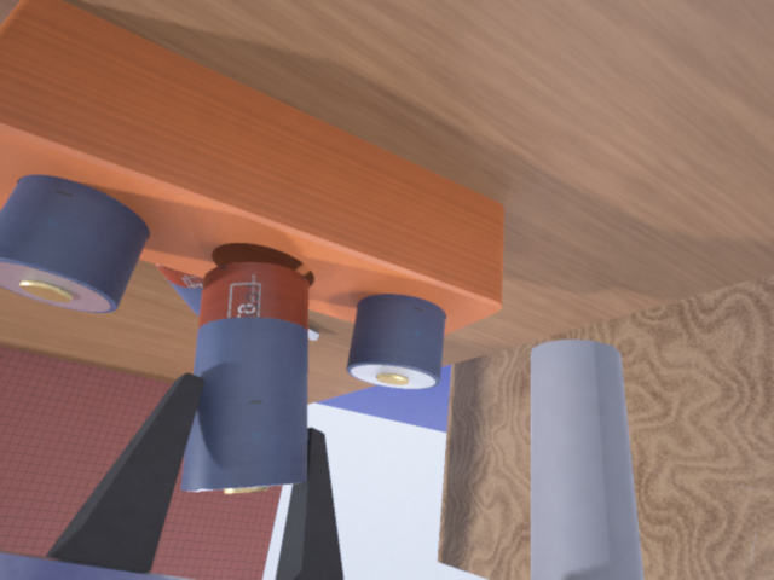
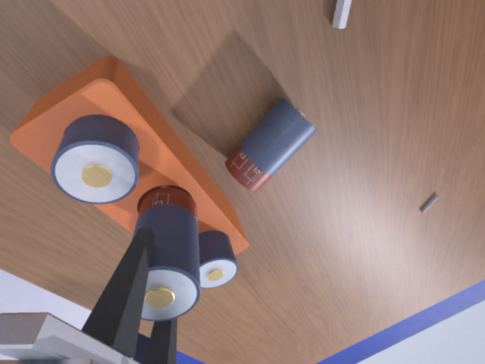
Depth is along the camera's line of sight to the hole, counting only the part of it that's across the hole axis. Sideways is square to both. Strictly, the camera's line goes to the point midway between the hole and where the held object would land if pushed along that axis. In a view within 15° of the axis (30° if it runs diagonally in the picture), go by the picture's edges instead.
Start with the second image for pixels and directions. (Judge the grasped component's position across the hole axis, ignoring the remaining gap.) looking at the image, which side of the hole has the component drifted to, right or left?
right
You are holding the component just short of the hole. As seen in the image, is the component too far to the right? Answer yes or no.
Yes
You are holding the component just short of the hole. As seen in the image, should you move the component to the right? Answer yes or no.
No
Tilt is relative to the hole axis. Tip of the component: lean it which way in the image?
Left
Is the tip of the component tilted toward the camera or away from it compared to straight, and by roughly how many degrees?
Away from the camera, 9°
